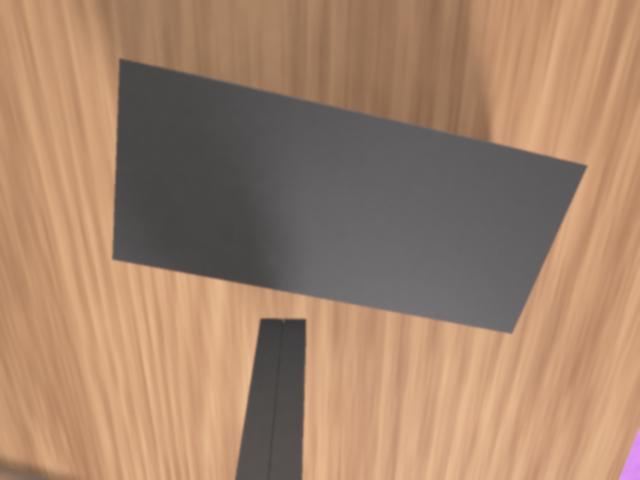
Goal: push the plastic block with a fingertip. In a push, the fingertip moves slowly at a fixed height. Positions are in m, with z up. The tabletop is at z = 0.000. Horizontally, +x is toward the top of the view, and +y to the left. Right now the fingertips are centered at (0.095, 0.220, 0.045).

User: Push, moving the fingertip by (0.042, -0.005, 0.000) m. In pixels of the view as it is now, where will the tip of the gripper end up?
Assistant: (294, 221)

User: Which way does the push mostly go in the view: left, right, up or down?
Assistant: up

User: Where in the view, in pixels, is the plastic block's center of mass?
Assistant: (336, 190)

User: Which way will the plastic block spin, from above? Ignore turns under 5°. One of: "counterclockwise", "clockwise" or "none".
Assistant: clockwise
